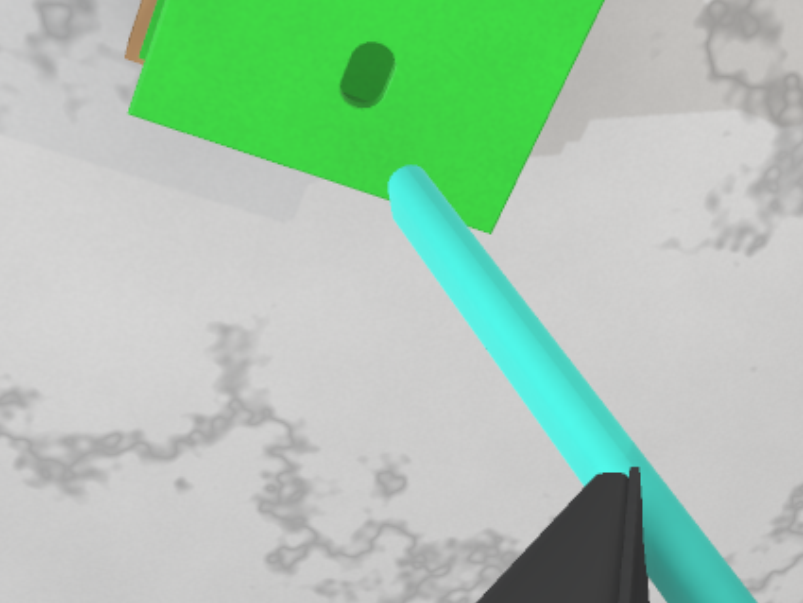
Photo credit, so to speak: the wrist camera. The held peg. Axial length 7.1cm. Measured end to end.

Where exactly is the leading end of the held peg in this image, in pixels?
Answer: (408, 194)
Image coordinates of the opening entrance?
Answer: (368, 76)
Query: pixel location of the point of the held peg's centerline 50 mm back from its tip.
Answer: (660, 534)
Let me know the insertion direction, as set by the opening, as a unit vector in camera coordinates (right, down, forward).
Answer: [-0.25, -0.55, 0.80]
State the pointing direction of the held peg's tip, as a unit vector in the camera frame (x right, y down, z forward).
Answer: [-0.52, -0.60, 0.61]
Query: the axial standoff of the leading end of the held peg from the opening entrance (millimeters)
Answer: 29 mm
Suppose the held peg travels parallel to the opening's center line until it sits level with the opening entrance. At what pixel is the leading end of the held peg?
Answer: (387, 84)
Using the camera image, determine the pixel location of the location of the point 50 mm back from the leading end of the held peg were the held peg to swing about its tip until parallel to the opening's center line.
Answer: (470, 519)
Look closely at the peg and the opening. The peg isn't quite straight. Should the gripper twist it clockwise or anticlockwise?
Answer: clockwise
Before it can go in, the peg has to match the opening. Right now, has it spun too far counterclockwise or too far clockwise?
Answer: counterclockwise
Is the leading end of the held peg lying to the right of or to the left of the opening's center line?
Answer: Right
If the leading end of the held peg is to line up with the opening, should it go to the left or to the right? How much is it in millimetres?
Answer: Left, 2 mm
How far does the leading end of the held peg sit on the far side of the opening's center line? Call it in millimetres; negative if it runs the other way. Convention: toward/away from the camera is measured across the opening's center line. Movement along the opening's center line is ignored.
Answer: 1
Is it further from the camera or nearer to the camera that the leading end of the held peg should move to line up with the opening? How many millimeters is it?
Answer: Nearer, 1 mm
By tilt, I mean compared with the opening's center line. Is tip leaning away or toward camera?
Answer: toward
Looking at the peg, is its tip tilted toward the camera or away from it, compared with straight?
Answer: toward
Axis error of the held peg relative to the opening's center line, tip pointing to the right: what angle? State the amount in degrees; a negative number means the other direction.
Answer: -16
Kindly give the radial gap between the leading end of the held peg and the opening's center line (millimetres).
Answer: 2 mm
